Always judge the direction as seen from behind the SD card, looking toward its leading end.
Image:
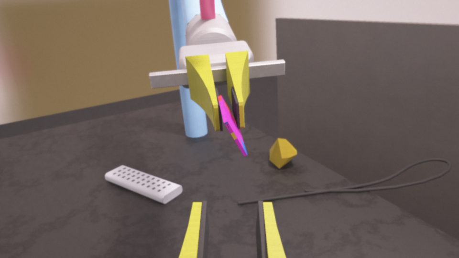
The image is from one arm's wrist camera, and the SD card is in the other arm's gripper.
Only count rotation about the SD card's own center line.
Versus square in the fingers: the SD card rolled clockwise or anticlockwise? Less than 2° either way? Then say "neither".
clockwise
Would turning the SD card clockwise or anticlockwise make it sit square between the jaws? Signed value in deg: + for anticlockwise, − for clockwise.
22.9
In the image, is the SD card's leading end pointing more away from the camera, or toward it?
toward
